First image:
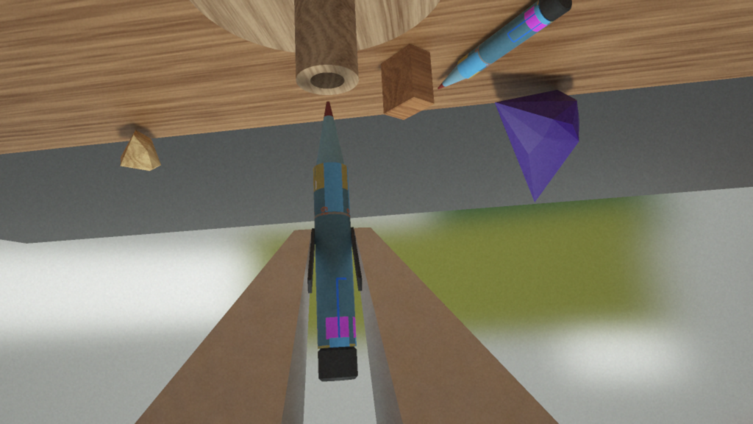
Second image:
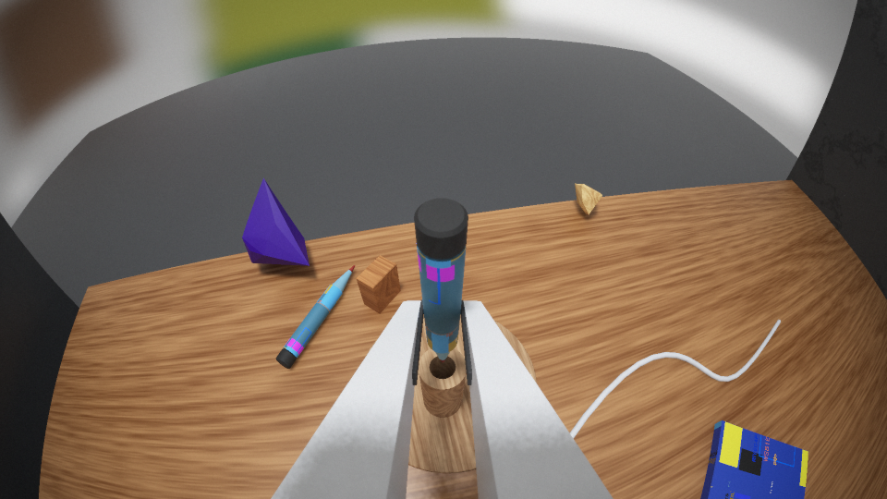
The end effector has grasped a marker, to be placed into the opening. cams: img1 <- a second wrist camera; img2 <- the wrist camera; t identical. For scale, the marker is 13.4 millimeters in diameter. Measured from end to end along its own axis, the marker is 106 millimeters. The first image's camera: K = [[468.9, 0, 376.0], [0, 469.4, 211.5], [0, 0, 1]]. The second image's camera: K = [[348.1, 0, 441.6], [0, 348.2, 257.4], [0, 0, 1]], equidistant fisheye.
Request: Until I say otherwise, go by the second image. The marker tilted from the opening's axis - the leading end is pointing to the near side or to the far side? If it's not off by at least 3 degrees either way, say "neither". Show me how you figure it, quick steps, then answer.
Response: If it were straight, the marker would be seen about 25° from end-on
It's seen about 19° from end-on
Its rear end leans 25 - 19 = 6° to the near side, so its leading end points to the far side
So: far side
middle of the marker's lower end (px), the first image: x=328, y=101
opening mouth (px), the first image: x=327, y=80
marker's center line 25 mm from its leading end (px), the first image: x=330, y=159
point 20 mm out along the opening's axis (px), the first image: x=329, y=126
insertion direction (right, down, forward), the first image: [-0.05, -0.98, 0.20]
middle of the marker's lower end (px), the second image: x=442, y=361
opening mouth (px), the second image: x=442, y=367
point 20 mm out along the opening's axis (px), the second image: x=442, y=350
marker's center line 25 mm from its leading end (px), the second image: x=442, y=342
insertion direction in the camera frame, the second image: [0.00, 0.66, 0.75]
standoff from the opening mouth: 9.8 mm
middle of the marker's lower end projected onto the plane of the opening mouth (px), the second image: x=442, y=368
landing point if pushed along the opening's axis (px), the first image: x=327, y=79
